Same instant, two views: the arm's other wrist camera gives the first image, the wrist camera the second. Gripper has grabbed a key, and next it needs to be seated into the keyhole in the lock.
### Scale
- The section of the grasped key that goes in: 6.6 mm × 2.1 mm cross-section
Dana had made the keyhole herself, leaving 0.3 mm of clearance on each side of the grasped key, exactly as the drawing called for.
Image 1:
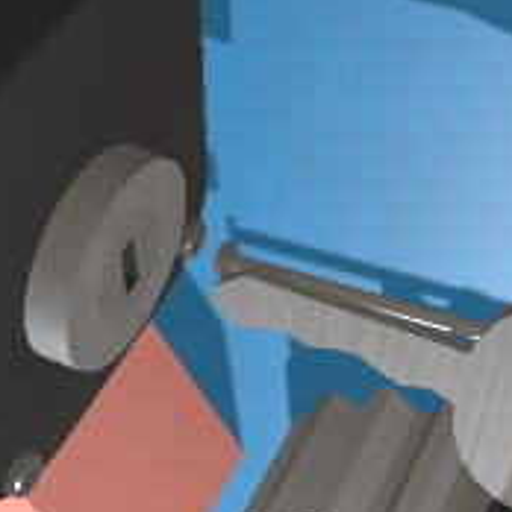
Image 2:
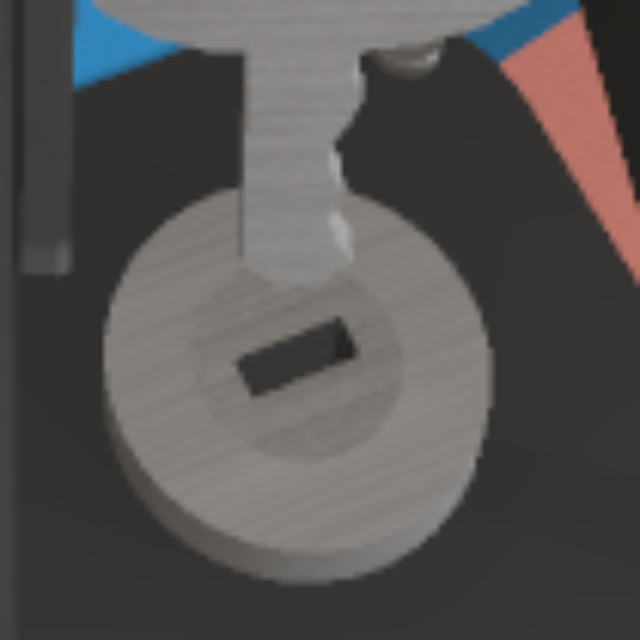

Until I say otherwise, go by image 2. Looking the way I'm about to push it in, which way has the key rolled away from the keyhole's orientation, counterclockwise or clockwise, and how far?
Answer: Clockwise, 22°.
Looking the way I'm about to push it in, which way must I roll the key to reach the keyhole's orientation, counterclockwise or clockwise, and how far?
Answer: Counterclockwise, 22°.
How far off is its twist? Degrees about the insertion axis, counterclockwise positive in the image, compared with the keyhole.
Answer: -22
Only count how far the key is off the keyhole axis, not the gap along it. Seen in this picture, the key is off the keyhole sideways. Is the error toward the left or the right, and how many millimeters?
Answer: Toward the left, 0.6 mm
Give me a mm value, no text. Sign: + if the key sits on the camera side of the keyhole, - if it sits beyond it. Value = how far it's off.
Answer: -0.9
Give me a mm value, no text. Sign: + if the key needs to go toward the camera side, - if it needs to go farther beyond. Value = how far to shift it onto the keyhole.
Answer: 0.9
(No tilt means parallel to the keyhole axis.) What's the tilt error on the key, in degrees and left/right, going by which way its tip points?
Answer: 2° right
